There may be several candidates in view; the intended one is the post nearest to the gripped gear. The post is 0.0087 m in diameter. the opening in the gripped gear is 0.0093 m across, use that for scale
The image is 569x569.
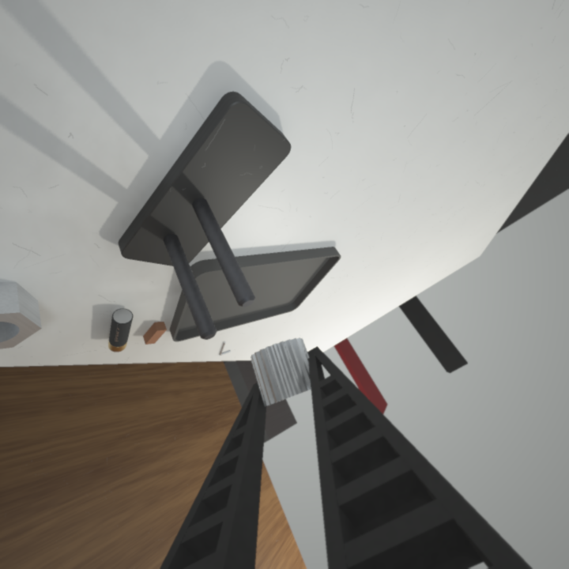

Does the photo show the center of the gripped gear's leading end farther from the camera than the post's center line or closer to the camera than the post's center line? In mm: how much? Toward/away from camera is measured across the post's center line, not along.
0 mm
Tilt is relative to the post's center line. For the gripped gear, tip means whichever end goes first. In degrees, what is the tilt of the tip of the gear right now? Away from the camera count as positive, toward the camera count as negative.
-4°
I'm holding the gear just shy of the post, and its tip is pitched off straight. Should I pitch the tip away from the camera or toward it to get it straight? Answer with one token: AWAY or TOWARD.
AWAY
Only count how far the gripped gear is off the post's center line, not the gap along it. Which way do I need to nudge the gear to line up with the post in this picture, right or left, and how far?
Left, 3 mm
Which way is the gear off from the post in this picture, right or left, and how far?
Right, 3 mm
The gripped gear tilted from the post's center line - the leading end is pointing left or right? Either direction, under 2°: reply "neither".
right
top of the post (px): (248, 303)
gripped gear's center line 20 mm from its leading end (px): (292, 394)
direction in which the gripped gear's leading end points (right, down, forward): [-0.33, -0.88, 0.36]
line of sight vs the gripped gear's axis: 81°
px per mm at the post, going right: 2.2
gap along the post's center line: 25 mm
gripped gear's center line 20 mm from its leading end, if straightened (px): (298, 391)
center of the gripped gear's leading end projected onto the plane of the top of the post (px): (253, 300)
